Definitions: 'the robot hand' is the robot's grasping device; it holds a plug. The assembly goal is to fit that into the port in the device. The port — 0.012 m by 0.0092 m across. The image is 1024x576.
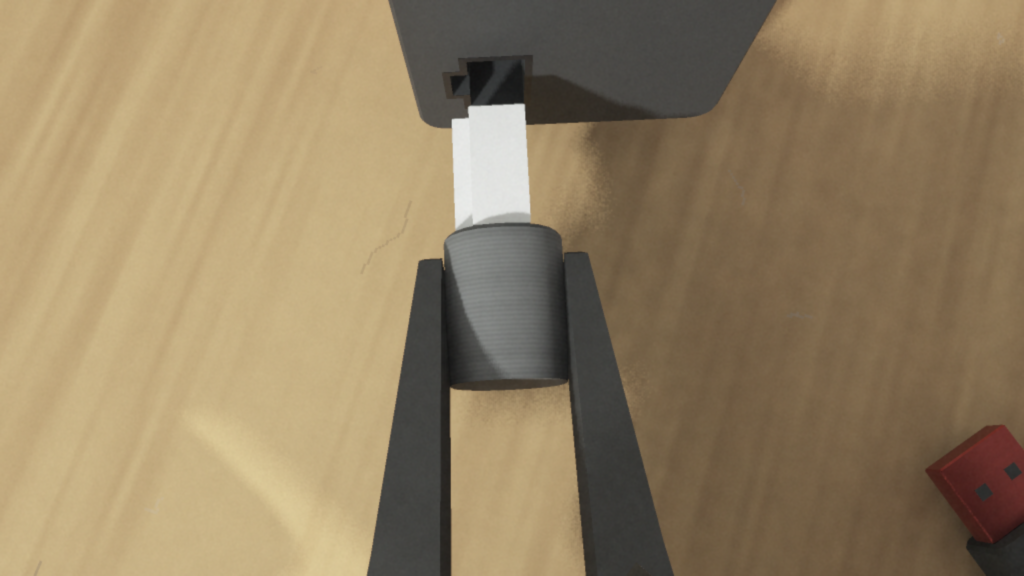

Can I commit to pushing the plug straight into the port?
Yes. It's lined up and straight, so slide it straight in.

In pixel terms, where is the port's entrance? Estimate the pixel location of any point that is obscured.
x=496, y=83

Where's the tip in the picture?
x=497, y=123

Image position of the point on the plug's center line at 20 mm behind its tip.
x=504, y=279

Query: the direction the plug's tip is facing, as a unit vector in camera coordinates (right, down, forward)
[-0.05, -0.98, 0.21]

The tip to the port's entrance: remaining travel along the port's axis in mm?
5.4 mm

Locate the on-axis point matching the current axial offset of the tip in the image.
x=498, y=123

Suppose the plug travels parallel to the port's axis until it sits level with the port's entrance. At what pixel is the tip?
x=495, y=84

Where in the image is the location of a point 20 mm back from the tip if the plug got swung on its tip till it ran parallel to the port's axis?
x=504, y=279
